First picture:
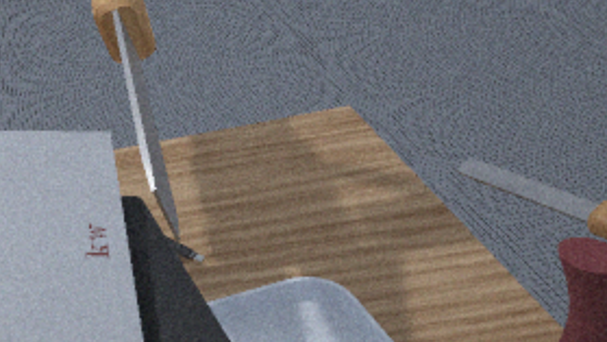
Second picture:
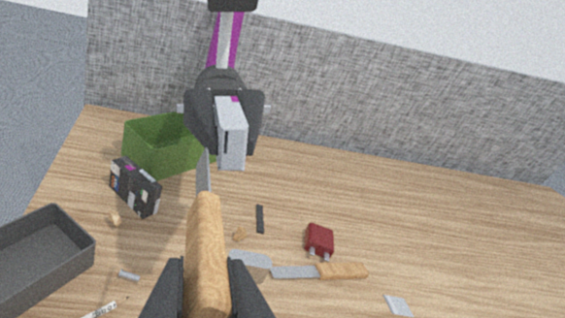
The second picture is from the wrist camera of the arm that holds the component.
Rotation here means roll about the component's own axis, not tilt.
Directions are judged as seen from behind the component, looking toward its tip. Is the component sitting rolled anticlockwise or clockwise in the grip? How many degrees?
clockwise, 24°
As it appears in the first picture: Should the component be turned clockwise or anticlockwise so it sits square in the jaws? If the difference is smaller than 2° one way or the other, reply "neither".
clockwise
